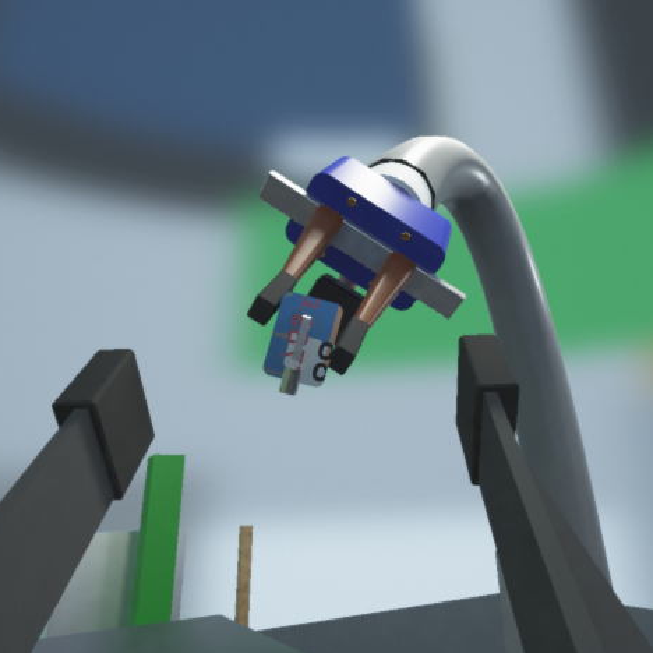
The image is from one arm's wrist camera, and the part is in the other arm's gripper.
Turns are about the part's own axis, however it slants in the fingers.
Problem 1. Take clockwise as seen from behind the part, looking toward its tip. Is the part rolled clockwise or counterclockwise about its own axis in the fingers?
Clockwise
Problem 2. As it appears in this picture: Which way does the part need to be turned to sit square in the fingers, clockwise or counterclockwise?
Clockwise
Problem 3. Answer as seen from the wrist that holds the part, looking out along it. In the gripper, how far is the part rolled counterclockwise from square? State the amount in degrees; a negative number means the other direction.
-17
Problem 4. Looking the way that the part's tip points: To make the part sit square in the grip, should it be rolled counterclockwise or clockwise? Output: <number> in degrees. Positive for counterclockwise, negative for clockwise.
+17
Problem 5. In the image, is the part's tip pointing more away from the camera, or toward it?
Toward
